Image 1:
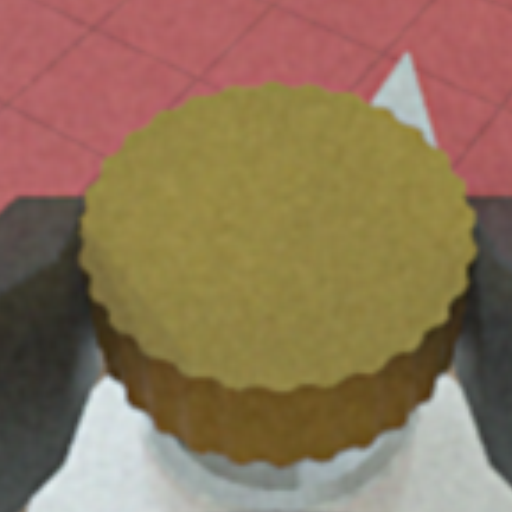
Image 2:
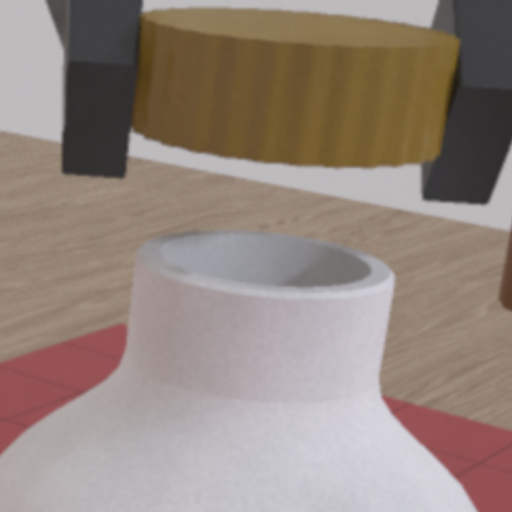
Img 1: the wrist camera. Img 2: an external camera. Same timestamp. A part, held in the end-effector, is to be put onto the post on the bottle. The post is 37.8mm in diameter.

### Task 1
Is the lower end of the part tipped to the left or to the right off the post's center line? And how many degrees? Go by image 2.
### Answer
Left, 0.3°
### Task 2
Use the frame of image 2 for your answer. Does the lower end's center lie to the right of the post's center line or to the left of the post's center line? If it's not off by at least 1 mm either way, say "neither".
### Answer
neither
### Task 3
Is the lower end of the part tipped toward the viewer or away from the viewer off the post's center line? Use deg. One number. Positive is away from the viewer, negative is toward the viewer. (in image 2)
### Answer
-0.1
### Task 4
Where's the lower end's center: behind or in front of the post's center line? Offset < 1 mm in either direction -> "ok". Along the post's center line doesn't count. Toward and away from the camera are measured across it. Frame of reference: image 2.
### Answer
ok
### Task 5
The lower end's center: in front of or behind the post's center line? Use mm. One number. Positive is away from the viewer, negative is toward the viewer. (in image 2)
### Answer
+0.2
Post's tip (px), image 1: (278,383)
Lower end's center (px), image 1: (277,304)
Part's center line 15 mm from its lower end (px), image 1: (276,225)
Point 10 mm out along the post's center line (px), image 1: (278,340)
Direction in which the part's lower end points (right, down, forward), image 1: [0.01, 0.65, 0.76]
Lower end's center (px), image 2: (281,137)
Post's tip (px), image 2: (264,259)
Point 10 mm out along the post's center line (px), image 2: (273,192)
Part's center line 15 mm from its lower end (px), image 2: (296,30)
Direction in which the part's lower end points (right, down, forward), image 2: [-0.05, 0.92, 0.38]
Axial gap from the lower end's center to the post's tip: 17.9 mm
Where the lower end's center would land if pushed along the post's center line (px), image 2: (264,258)
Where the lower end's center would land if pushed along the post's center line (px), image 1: (277,385)
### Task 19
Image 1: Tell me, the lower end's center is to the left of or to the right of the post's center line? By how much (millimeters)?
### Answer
Left, 0.1 mm
